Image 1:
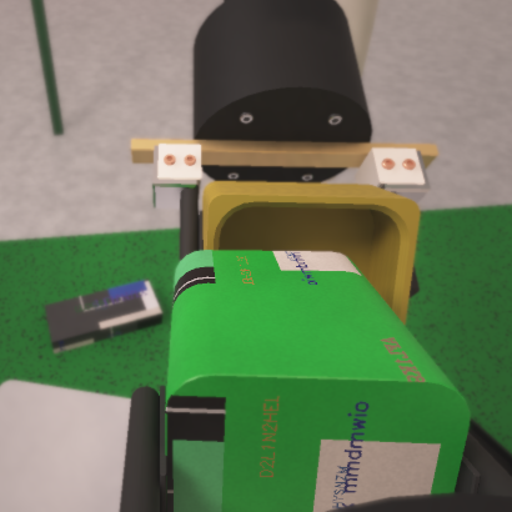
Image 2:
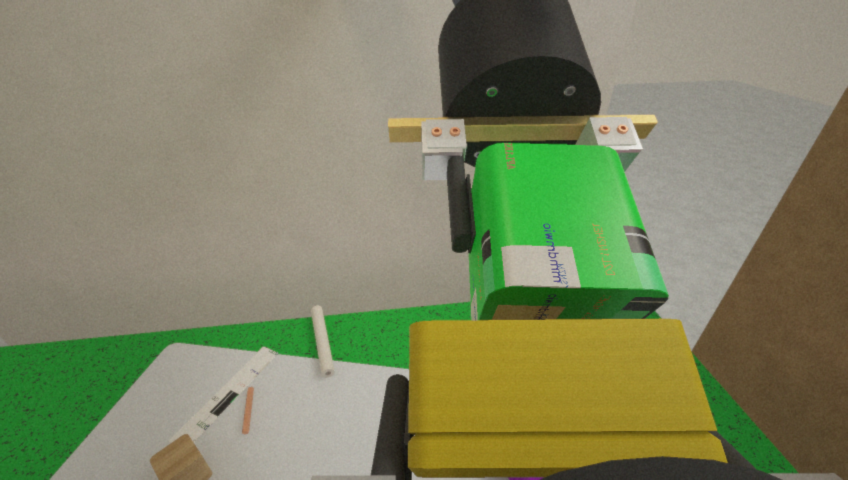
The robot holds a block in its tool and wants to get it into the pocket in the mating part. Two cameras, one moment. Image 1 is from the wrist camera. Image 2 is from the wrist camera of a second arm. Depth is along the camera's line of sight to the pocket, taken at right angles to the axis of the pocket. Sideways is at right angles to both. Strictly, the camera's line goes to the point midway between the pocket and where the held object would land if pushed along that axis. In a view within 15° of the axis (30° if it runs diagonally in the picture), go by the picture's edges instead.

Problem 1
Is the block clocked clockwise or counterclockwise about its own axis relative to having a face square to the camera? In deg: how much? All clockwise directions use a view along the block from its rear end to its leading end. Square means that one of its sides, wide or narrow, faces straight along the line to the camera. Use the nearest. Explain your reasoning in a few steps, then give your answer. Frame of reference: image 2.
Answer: Across its leading end, its midline runs from (478, 320) to (636, 325)
Square to the camera, that would run from (479, 330) to (645, 314)
So it's rolled about 20° counterclockwise
=> Counterclockwise, 20 degrees
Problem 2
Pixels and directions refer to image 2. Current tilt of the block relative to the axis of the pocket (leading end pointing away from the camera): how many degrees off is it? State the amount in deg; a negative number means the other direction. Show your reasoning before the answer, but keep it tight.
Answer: Leading end at (557, 323)
50 mm back along its center line: (537, 209)
If it were straight, that would be at (536, 202)
The difference has a component of 6.5 px away from the camera
At about 1.26 px/mm, that's 6.5 / 1.26 = 5.2 mm
Its rear end leans asin(5.2 / 50) = 6° that way, so its leading end points toward the camera
=> -6
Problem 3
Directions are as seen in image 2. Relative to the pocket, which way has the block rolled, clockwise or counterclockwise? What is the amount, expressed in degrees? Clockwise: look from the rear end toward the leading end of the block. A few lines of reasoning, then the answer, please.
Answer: Across its leading end, its midline runs from (478, 320) to (636, 325)
Matched to the pocket, that would run from (478, 321) to (637, 324)
So it's rolled about 1° counterclockwise
=> Counterclockwise, 1 degree
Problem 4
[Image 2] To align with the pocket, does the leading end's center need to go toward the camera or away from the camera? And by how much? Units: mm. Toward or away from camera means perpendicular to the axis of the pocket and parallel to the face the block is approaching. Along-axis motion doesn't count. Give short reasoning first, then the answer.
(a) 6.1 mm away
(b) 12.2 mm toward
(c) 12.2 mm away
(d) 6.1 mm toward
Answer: Image 2: leading end at (557, 323), pocket at (519, 349)
Image 1: leading end at (261, 331), pocket at (306, 295)
Let g be the gap along the axis, d the offset away from image 2's camera, and s the offset to the right in image 2
s ≈ 13.2 mm
In image 2 it looks 8.1 mm out along the axis: 0.98 g - 0.2 d + 0.01 s = 8.1
In image 1 it looks -17.7 mm across the axis (right is positive): -0.81 d - 0.59 s = -17.7
Solving: g = 10.6 mm, d = 12.2 mm
=> b
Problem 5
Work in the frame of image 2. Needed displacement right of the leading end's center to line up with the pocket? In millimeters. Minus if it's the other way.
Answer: -13.2
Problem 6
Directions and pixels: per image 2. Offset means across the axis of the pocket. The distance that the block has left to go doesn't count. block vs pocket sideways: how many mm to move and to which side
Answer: 13.2 mm, left
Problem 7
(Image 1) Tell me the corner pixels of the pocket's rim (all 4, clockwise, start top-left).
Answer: (221, 207), (407, 211), (385, 378), (213, 373)
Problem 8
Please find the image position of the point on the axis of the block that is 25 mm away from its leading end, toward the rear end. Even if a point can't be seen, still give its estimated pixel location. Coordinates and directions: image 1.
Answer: (275, 382)
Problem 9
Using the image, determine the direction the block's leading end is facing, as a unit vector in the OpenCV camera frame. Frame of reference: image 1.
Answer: [0.07, -0.30, 0.95]
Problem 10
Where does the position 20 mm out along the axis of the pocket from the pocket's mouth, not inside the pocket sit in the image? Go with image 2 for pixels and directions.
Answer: (512, 289)
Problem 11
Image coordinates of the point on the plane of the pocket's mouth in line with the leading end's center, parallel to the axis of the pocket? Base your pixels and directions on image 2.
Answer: (562, 354)
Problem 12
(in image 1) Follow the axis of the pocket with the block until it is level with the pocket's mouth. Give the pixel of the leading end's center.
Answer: (256, 317)
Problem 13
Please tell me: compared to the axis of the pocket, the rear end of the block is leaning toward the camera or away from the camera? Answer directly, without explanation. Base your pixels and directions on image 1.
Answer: Away
